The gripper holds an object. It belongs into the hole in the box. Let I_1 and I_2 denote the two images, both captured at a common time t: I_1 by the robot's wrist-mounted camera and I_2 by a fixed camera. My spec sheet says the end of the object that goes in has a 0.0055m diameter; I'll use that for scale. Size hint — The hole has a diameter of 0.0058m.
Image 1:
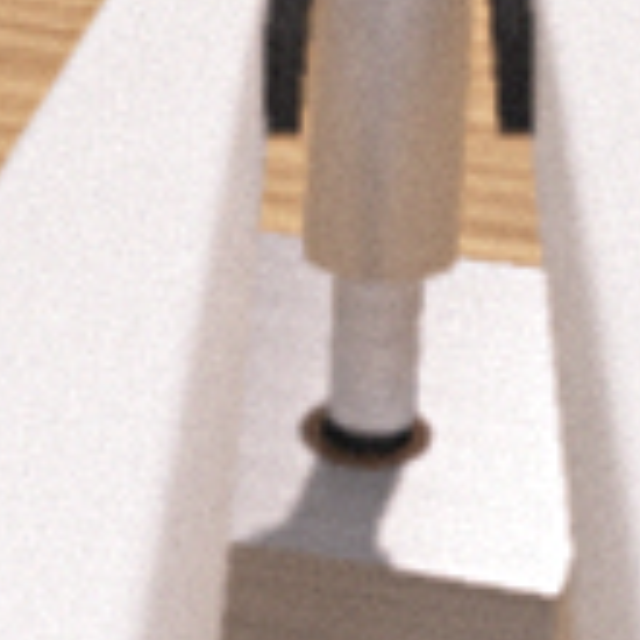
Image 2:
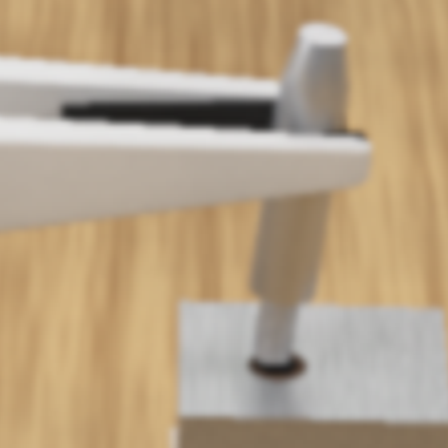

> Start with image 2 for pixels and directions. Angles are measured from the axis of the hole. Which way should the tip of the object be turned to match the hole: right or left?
Right

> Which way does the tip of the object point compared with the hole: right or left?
Left

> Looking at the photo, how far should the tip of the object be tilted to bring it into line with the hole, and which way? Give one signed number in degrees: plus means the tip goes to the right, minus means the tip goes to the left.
6°

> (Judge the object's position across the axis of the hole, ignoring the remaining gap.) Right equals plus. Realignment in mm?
1 mm
